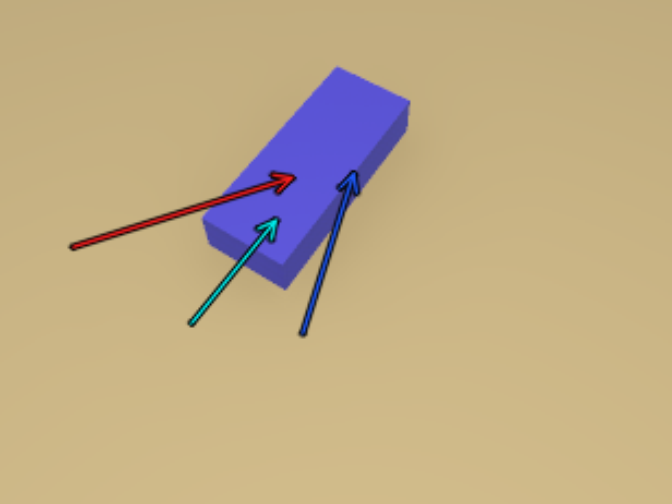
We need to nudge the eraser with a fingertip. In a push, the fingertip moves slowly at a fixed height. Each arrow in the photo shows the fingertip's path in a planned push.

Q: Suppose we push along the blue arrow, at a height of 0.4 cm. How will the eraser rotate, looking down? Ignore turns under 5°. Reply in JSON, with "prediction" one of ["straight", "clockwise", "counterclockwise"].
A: {"prediction": "straight"}
